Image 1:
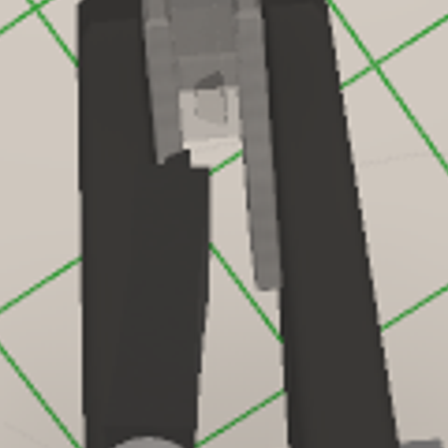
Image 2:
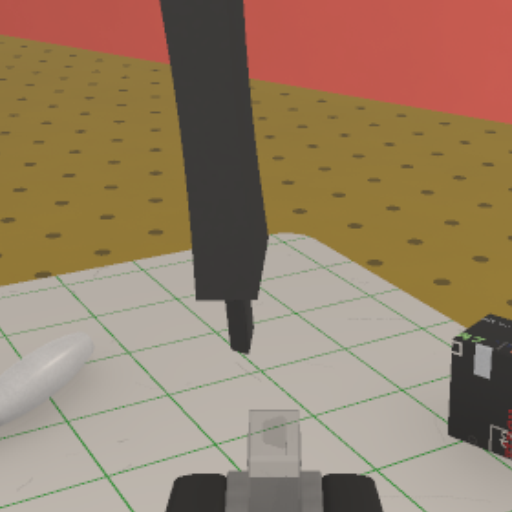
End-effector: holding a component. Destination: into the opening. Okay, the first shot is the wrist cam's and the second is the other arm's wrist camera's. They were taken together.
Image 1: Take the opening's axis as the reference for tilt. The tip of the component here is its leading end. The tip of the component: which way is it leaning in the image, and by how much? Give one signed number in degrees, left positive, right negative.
-5°

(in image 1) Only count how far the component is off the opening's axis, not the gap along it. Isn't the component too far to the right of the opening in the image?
No

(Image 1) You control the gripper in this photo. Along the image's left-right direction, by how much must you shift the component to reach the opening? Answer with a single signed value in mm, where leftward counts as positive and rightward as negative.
-2.9 mm
